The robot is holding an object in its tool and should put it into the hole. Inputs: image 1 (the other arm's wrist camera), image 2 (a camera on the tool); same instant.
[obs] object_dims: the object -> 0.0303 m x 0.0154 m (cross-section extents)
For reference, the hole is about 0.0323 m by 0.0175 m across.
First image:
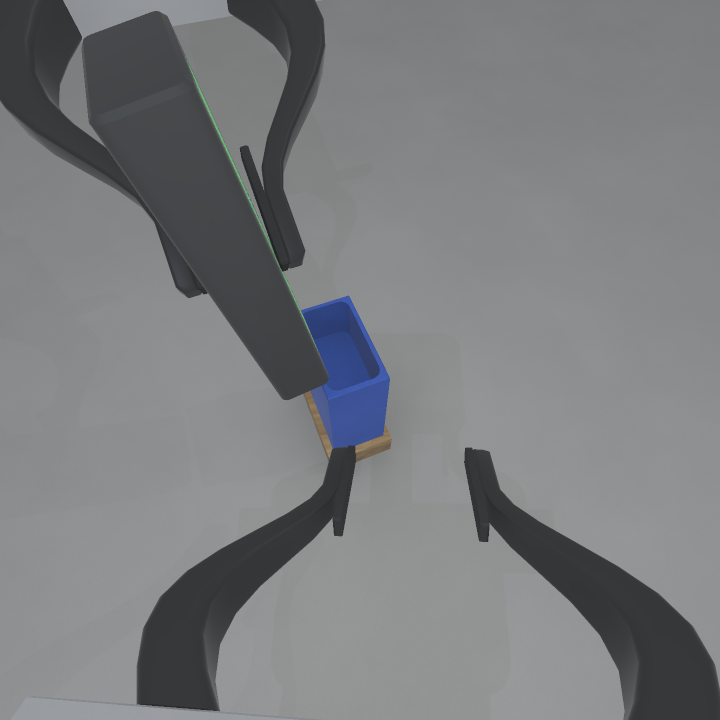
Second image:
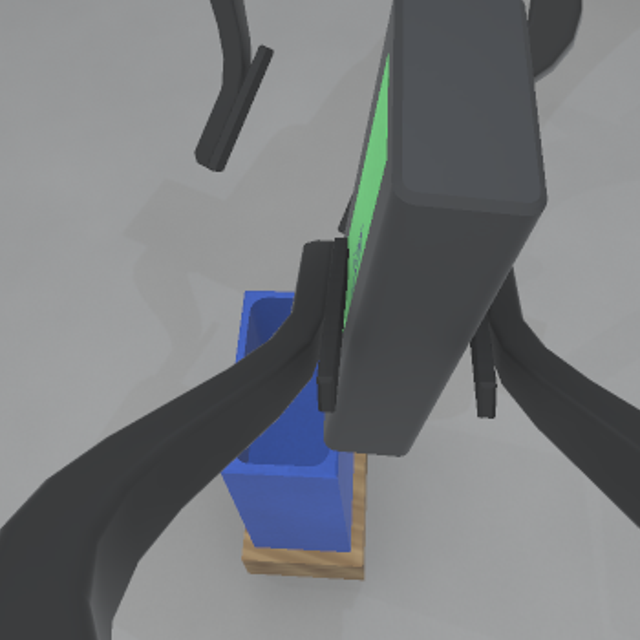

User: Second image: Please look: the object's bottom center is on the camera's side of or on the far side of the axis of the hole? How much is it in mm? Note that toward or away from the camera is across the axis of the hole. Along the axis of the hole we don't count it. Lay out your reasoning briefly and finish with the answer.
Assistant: The second image: bottom at [368, 368], hole at [287, 376]
The first image: bottom at [292, 354], hole at [338, 343]
Let g be the gap along the axis, d the offset away from the second image's camera, and s the offset to the right in the second image
s ≈ 15.2 mm
In the second image it looks -2.6 mm out along the axis: 0.41 g + 0.91 d - 0.1 s = -2.6
In the first image it looks -2.6 mm out along the axis: 0.55 g - 0.73 d - 0.41 s = -2.6
Solving: g = 3.1 mm, d = -2.6 mm
Answer: 2.6 mm to the camera's side
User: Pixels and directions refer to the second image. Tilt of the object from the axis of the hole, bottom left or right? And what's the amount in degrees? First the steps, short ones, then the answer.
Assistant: Bottom at [368, 368]
50 mm back along its center line: [411, 242]
If it were straight, that would be at [357, 218]
The difference has a component of 48.4 px right
At about 7.07 px/mm, that's 48.4 / 7.07 = 6.8 mm
Its rear end leans asin(6.8 / 50) = 8° that way, so its bottom points left
Answer: 8° left
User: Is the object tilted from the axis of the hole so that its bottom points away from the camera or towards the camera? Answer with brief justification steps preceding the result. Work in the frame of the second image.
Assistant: Bottom at [368, 368]
50 mm back along its center line: [411, 242]
If it were straight, that would be at [357, 218]
The difference has a component of 29.2 px towards the camera
At about 6.13 px/mm, that's 29.2 / 6.13 = 4.8 mm
Its rear end leans asin(4.8 / 50) = 6° that way, so its bottom points away from the camera
Answer: Away
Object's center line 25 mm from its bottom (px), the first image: [265, 305]
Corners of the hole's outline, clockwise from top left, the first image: [298, 314], [346, 299], [383, 375], [330, 393]
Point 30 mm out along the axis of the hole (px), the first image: [334, 282]
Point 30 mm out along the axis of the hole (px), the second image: [268, 298]
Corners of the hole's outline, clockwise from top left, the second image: [251, 297], [337, 299], [328, 467], [230, 462]
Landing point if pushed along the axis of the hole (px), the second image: [369, 376]
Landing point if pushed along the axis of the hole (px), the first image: [294, 359]
